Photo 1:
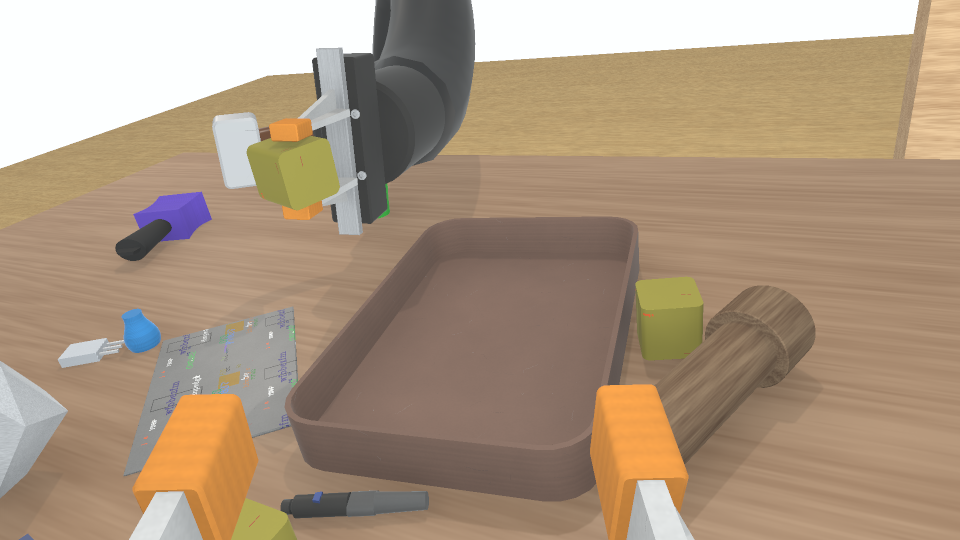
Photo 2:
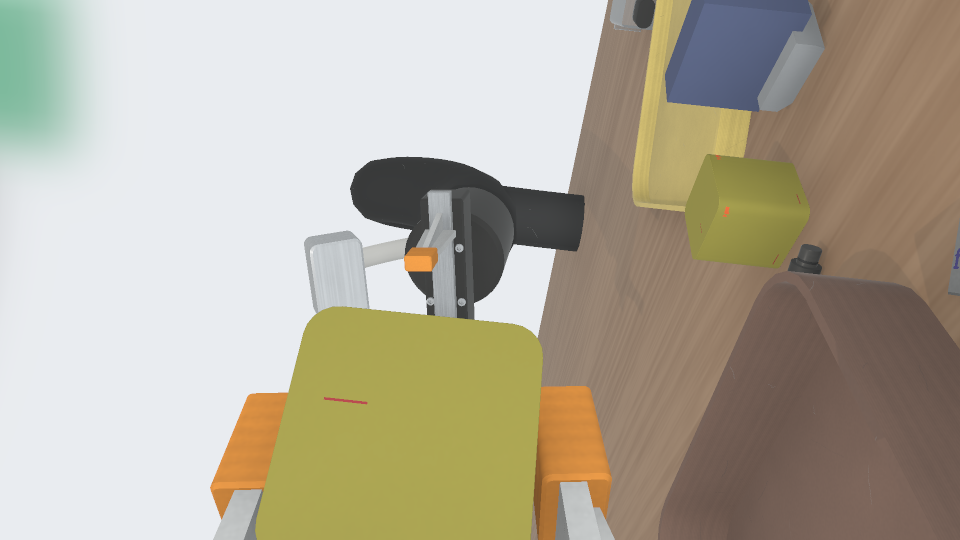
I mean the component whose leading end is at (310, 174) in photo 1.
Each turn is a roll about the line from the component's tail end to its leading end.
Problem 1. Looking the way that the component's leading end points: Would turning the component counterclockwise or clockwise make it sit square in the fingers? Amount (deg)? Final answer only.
Counterclockwise, 8°
